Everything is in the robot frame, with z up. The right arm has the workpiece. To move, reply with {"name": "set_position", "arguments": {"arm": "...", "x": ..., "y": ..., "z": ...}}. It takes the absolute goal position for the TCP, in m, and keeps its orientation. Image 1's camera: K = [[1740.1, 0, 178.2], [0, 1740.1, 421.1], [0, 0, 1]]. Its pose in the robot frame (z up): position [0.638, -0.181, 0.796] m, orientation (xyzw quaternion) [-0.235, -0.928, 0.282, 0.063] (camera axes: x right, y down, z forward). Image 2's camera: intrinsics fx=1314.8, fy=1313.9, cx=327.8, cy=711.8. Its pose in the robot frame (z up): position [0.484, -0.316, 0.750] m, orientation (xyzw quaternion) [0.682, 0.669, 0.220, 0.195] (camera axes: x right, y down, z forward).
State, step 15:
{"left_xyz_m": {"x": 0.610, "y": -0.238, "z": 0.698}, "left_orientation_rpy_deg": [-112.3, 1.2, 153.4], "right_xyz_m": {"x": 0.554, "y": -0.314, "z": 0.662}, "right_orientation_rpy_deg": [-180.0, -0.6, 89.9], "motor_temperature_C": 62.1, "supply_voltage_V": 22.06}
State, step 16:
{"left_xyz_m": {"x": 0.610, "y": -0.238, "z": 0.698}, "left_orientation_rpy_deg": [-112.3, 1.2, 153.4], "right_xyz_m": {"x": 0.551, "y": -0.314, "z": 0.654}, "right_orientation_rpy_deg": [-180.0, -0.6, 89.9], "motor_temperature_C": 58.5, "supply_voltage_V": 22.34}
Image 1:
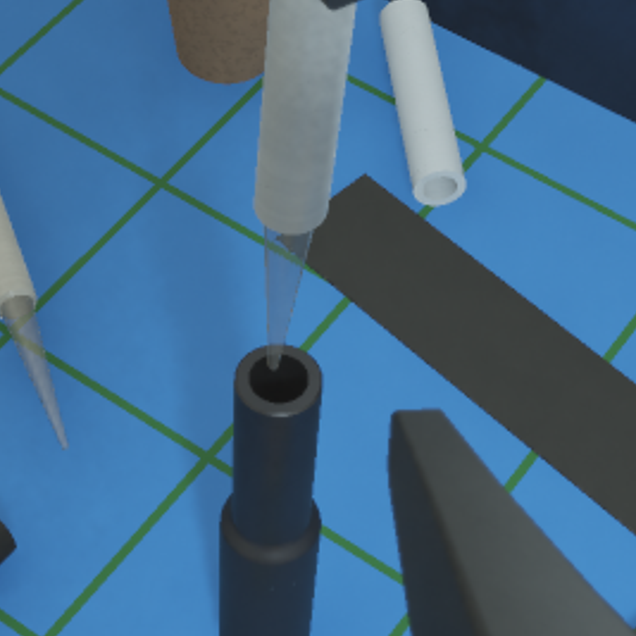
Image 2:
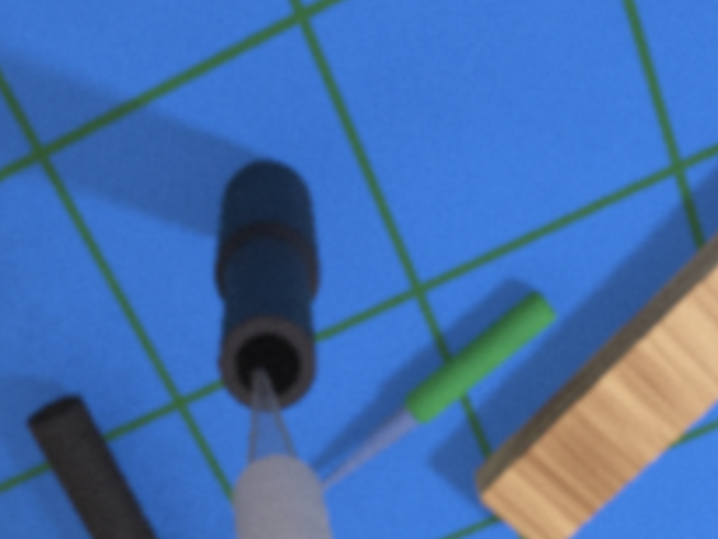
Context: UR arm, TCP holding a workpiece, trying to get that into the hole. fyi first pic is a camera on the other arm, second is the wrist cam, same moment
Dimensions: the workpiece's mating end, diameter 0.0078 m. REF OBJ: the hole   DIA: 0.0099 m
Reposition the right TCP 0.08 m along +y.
{"name": "set_position", "arguments": {"arm": "right", "x": 0.551, "y": -0.234, "z": 0.654}}
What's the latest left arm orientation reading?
[-112.3, 1.2, 153.4]
